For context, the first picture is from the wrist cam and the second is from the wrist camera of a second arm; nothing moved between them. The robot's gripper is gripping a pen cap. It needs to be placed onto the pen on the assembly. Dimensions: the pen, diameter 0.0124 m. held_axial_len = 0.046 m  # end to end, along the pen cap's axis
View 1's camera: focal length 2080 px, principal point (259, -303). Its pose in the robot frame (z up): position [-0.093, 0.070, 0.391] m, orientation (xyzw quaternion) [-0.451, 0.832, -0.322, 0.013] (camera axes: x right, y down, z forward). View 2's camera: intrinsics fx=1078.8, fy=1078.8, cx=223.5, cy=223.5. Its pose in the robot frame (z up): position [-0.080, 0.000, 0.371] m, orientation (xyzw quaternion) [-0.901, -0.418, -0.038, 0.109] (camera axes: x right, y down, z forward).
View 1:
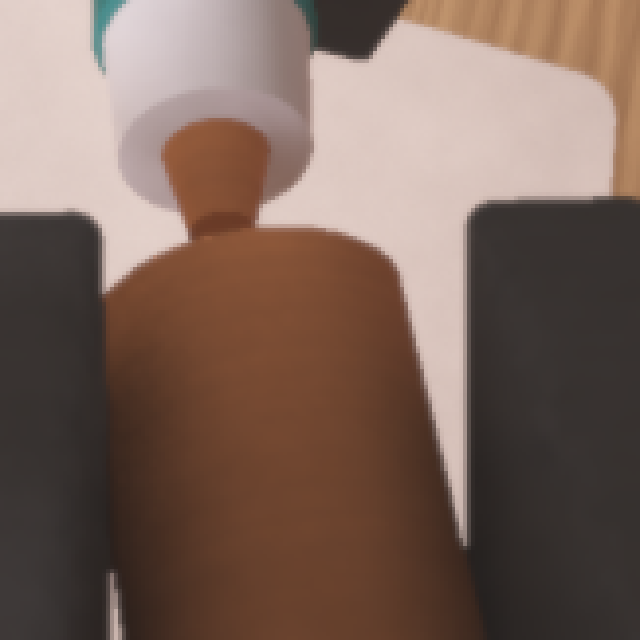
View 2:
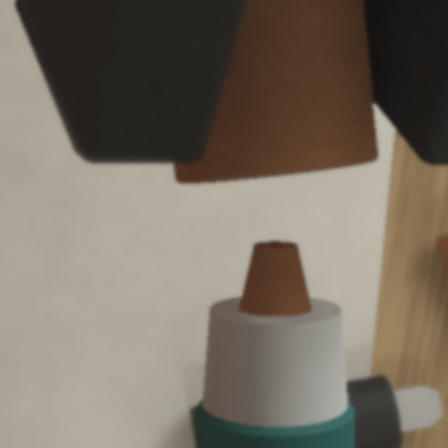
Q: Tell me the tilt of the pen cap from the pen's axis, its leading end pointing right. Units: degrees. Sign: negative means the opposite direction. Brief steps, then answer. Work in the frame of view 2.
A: Leading end at (276, 172)
10 mm back along its center line: (263, 48)
If it were straight, that would be at (277, 47)
The difference has a component of 14.8 px left
At about 12.47 px/mm, that's 14.8 / 12.47 = 1.2 mm
Its rear end leans asin(1.2 / 10) = 7° that way, so its leading end points right
Answer: 7

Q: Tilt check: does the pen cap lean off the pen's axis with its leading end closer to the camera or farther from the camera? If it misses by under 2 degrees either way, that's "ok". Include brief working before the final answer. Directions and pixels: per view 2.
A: If it were straight, the pen cap would be seen about 84° from end-on
It's seen about 88° from end-on
Its rear end leans 88 - 84 = 4° farther from the camera, so its leading end points closer to the camera
Answer: closer

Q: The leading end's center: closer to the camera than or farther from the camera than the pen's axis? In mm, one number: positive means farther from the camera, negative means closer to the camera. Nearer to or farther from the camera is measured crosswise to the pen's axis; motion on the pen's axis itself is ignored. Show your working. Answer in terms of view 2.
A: View 2: leading end at (276, 172), pen at (275, 244)
View 1: leading end at (245, 310), pen at (222, 232)
Let g be the gap along the axis, d the offset away from view 2's camera, and s the offset to the right in view 2
s ≈ 0.0 mm
In view 2 it looks 5.9 mm out along the axis: 0.99 g + 0.17 d = 5.9
In view 1 it looks 0.9 mm across the axis (right is positive): -0.5 d - 0.87 s = 0.9
Solving: g = 6.3 mm, d = -1.8 mm
Answer: -1.8

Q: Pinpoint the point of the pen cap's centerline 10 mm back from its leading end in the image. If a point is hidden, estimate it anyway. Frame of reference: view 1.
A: (277, 495)

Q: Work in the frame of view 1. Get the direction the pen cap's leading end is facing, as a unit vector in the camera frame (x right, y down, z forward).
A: [-0.16, -0.69, 0.71]

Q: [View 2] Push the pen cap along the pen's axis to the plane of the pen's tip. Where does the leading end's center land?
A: (276, 247)

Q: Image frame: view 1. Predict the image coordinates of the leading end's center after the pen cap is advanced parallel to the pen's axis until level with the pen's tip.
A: (236, 213)

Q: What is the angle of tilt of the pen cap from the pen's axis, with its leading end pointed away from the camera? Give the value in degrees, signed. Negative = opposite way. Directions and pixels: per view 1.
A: -6

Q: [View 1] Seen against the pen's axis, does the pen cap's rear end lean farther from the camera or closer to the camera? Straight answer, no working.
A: farther
